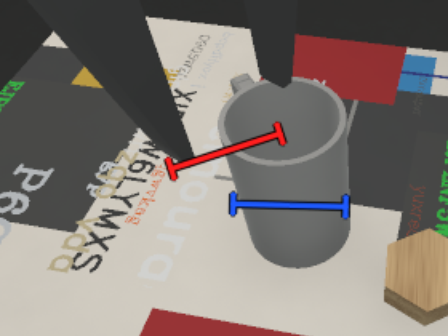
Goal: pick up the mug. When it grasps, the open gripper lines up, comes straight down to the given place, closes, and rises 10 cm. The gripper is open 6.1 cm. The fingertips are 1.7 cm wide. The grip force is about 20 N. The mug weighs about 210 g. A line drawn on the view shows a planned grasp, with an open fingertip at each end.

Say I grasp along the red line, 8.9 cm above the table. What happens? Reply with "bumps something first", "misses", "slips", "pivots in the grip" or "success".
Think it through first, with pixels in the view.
Open fingertips: (171, 168) and (279, 133)
Way in: clear.
The fingers overlap it by 1.0 cm from their tips.
Width at the pads: 0.4 cm
Once gripped, the pads press on it head-on.
Weight: about 210 g
Center of mass: (288, 177), 3.2 cm horizontally from the middle of where it's gripped
The pads can hold that.
Answer: success
